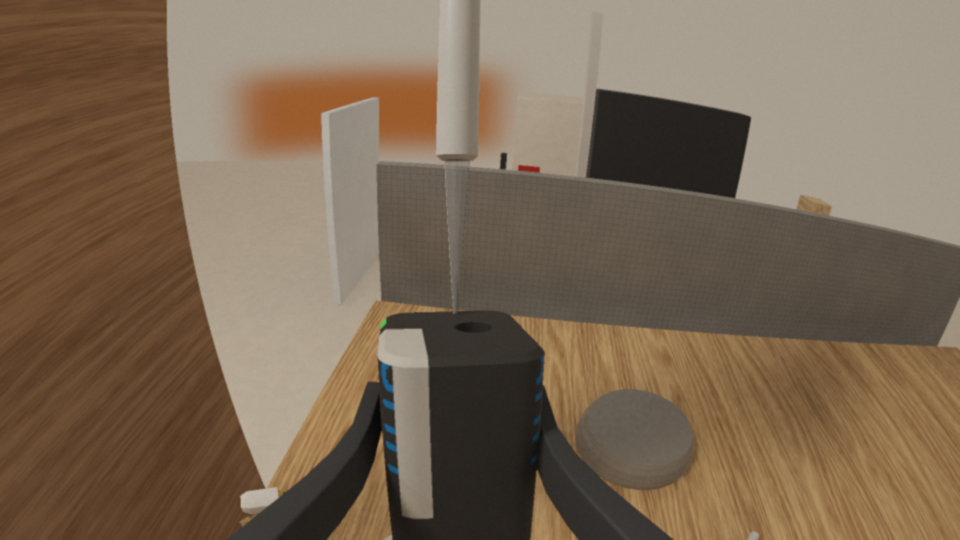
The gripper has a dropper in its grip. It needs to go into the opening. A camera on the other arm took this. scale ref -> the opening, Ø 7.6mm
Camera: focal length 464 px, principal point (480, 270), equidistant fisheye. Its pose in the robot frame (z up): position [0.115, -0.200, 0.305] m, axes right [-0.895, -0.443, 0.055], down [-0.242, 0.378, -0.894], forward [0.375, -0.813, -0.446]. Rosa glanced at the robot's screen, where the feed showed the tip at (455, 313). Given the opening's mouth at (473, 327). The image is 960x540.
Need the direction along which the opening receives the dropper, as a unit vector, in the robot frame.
[-0.17, 0.25, -0.95]
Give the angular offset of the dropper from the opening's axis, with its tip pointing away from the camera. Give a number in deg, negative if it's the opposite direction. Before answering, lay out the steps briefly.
Tip at (455, 313)
50 mm back along its center line: (458, 85)
If it were straight, that would be at (458, 85)
The difference has a component of 0.0 px away from the camera
At about 1.07 px/mm, that's 0.0 / 1.07 = 0.0 mm
Its tail end leans asin(0.0 / 50) = 0° that way
Final answer: 0
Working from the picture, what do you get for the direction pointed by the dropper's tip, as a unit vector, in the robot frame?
[-0.17, 0.25, -0.95]
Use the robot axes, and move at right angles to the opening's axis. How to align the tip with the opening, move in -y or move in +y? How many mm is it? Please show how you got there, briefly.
Move right ≈ 3.8 mm, along [-0.88, -0.47, 0.03]
Move away from the camera ≈ -10.5 mm, along [0.44, -0.85, -0.30]
y: 3.8 × -0.47 + -10.5 × -0.85 = 7.1 mm
Final answer: +y, 7.1 mm
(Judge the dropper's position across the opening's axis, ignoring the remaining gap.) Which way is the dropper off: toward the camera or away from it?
Away from the camera, 10.5 mm.
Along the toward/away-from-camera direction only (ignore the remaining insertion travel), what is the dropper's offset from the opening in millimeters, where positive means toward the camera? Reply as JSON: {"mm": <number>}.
{"mm": -10.5}
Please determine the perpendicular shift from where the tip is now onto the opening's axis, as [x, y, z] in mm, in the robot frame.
[-7.9, 7.1, 3.3]
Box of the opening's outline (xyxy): [454, 322, 492, 332]
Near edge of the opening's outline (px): (473, 332)
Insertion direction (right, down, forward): [-0.01, 0.99, 0.16]
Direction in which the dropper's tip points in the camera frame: [-0.01, 0.99, 0.16]
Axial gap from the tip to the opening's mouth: 0.1 mm
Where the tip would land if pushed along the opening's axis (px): (455, 314)
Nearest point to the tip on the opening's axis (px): (473, 326)
